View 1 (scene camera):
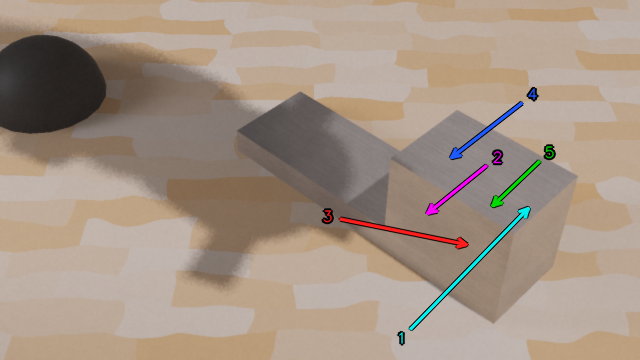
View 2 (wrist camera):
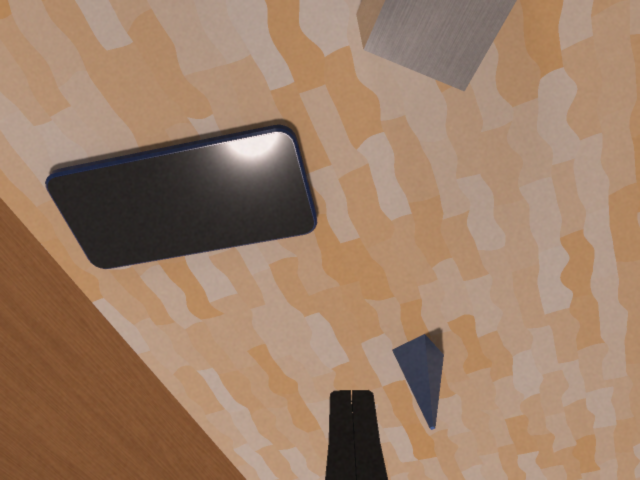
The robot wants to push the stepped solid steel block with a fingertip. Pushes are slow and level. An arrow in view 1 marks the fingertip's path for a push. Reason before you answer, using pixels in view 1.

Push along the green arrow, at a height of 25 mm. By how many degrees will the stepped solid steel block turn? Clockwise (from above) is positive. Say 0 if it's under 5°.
Center of mass: [434, 199]
Path: [539, 161] to [492, 205]
Looking along the push, its line passes 24 mm left of the center of mass.
Pushing on the left turns it clockwise.
Answer: 11
